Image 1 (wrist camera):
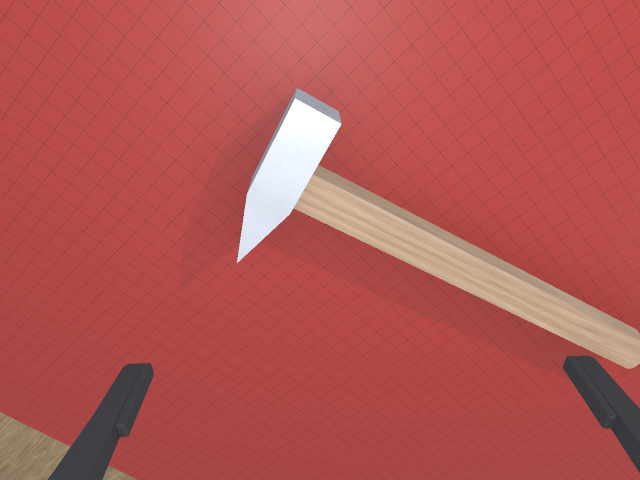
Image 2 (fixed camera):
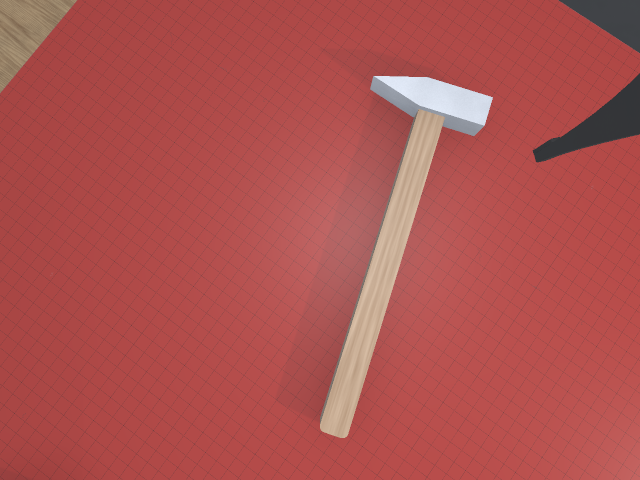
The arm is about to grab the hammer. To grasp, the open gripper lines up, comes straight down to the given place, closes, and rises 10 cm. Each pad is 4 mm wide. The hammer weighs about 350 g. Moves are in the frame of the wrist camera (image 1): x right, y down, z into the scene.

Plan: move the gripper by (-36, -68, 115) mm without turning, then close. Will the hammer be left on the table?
No

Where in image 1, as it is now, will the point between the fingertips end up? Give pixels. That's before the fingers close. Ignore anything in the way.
(269, 167)
